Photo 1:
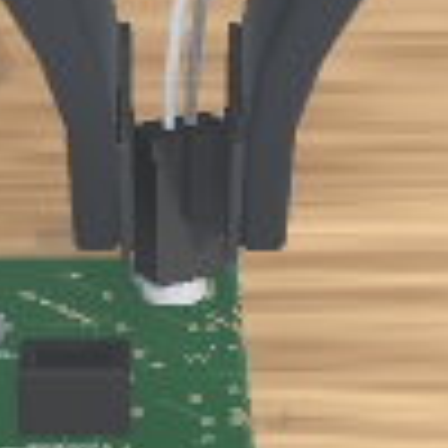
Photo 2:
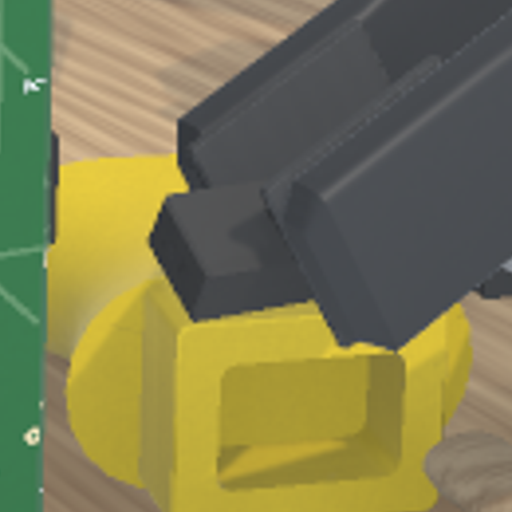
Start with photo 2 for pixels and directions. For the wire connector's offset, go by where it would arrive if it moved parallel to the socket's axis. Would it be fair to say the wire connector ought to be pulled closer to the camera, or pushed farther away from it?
pushed

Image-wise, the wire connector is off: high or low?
Low

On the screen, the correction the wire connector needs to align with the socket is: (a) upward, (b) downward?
(a) upward

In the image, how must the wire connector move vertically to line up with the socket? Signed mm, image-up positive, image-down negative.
+8.4 mm
